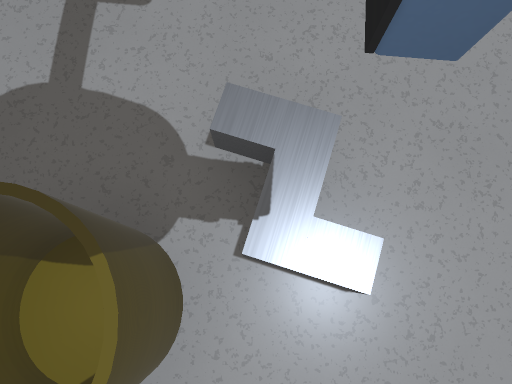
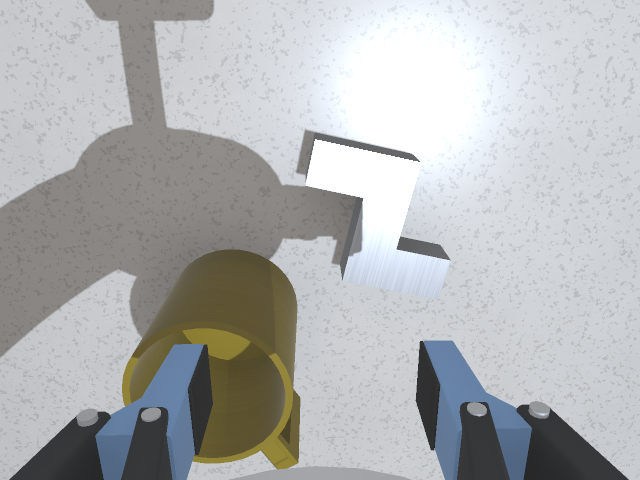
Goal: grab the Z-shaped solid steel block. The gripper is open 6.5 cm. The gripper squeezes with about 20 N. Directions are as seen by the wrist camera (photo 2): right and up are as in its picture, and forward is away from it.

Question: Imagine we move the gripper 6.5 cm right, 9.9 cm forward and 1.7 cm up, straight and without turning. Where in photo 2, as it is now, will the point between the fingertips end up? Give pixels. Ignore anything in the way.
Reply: [444, 289]

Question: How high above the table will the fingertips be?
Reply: 5.5 cm

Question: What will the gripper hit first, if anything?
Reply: Nothing
